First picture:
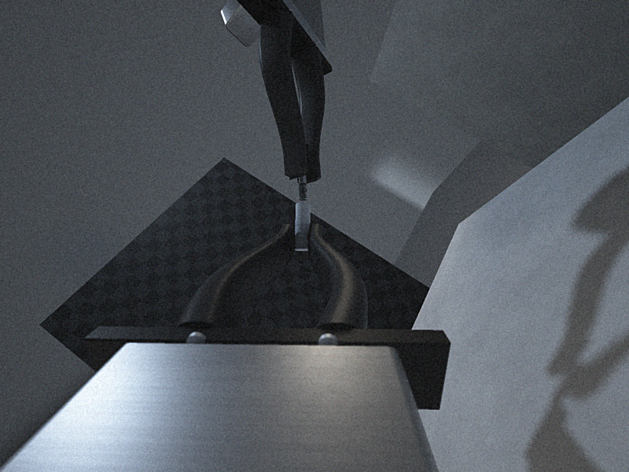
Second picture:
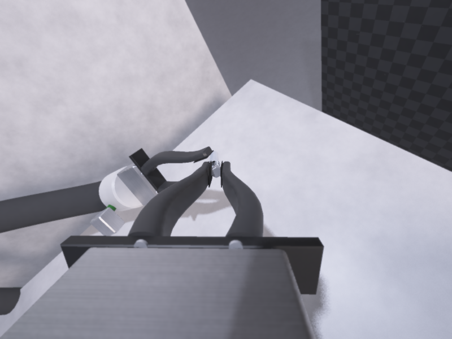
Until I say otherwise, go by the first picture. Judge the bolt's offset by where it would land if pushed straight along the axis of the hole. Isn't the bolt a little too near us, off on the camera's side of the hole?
No
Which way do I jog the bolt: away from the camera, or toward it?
toward
